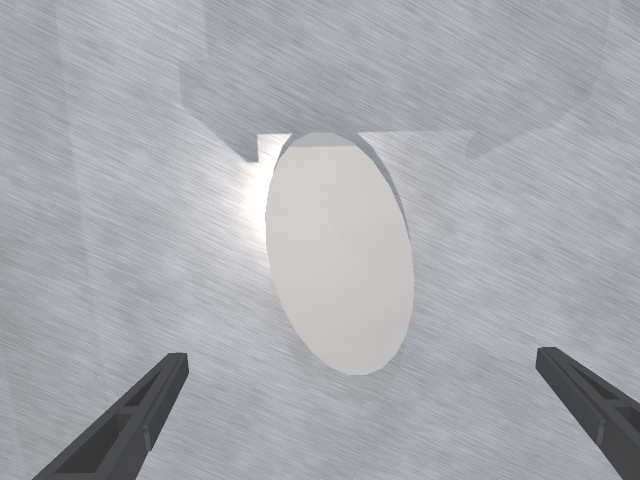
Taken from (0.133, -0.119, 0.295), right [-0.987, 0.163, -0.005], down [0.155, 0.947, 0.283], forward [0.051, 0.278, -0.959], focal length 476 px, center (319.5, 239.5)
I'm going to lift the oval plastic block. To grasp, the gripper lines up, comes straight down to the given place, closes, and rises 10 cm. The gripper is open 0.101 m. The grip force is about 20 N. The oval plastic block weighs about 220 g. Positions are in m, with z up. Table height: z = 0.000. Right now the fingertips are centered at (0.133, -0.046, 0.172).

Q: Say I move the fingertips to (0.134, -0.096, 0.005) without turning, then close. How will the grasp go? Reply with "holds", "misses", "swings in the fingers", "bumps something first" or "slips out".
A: slips out

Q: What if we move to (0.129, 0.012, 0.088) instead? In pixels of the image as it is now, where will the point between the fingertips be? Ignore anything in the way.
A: (372, 371)

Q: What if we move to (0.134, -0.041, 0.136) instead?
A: (353, 320)

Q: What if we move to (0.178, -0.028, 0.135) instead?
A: (243, 367)

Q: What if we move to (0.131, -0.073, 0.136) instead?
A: (350, 234)

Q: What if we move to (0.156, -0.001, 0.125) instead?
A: (312, 401)

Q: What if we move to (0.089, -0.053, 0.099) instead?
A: (449, 241)

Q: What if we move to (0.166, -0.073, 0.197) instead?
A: (212, 332)

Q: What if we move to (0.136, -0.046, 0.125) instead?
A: (345, 296)
